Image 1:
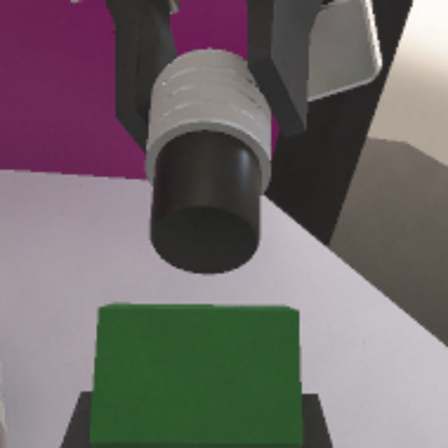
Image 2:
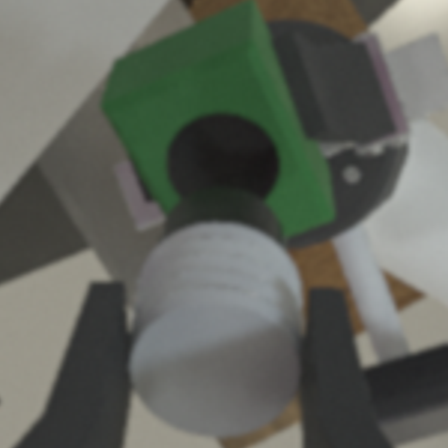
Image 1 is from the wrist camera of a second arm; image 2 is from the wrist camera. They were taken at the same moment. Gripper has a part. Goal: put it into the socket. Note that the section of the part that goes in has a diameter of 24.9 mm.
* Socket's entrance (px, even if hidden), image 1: (203, 357)
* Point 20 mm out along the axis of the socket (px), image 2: (220, 212)
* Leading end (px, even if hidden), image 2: (222, 240)
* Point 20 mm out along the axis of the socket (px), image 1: (205, 276)
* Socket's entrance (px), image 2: (223, 166)
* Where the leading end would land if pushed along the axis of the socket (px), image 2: (226, 174)
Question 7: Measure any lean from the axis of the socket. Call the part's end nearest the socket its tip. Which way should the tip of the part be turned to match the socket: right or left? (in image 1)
Right
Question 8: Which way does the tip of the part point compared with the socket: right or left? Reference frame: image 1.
Left
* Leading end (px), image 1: (204, 242)
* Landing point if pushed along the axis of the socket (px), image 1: (202, 353)
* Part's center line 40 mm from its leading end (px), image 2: (216, 360)
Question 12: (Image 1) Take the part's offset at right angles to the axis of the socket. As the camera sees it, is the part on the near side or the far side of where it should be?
the near side
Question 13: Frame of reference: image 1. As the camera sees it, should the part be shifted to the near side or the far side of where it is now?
the far side
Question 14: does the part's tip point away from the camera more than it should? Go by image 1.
no
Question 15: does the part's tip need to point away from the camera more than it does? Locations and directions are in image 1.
yes
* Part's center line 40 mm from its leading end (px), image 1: (211, 108)
